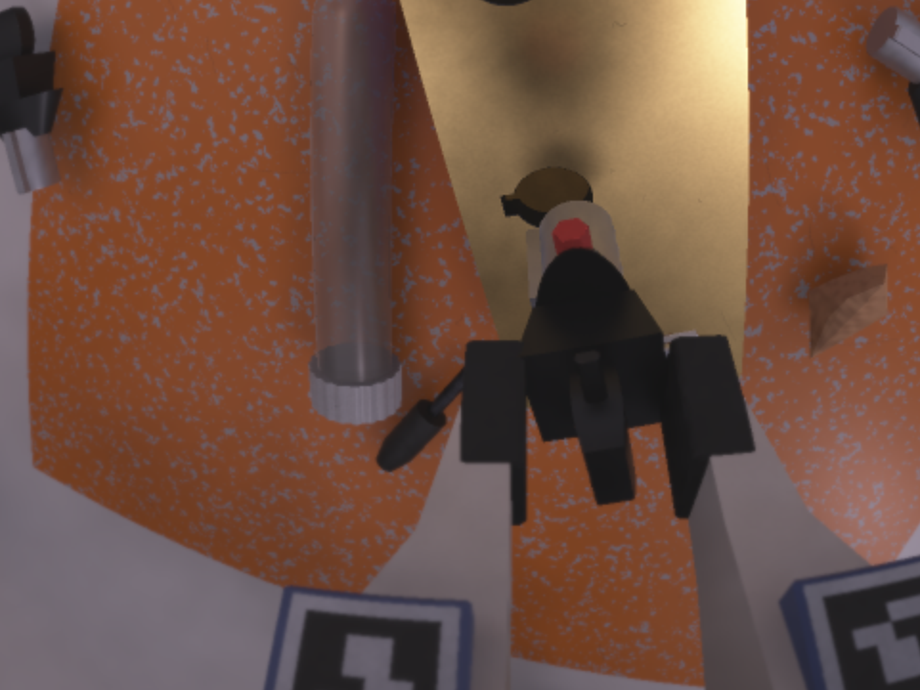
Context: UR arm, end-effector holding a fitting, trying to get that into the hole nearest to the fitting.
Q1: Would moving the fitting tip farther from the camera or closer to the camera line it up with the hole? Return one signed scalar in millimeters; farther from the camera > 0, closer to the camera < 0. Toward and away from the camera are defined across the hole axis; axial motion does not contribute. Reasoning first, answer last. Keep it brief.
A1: Tip at (575, 228), hole at (553, 199)
Gap along the axis ≈ 9.1 mm
Pushed straight in, it lands at (572, 196)
Its miss has a component of 2.0 px closer to the camera
Scale that way ≈ 4.23 px/mm
Offset = 2.0 / 4.23 = 0.5 mm
So: 0.5
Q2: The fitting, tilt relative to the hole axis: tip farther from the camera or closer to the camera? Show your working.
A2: Tip at (575, 228)
50 mm back along its center line: (610, 477)
If it were straight, that would be at (598, 484)
The difference has a component of 5.9 px closer to the camera
At about 3.71 px/mm, that's 5.9 / 3.71 = 1.6 mm
Its tail end leans asin(1.6 / 50) = 2° that way, so its tip points farther from the camera
So: farther
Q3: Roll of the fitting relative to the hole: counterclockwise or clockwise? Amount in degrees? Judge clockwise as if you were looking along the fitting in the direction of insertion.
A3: 1° counterclockwise
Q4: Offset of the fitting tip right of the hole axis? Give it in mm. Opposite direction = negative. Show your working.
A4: Tip at (575, 228), hole at (553, 199)
Gap along the axis ≈ 9.1 mm
Pushed straight in, it lands at (572, 196)
Its miss has a component of 20.1 px right
Scale that way ≈ 5.44 px/mm
Offset = 20.1 / 5.44 = 3.7 mm
So: 3.7
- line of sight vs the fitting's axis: 39°
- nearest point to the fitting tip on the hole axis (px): (555, 232)
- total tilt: 3°
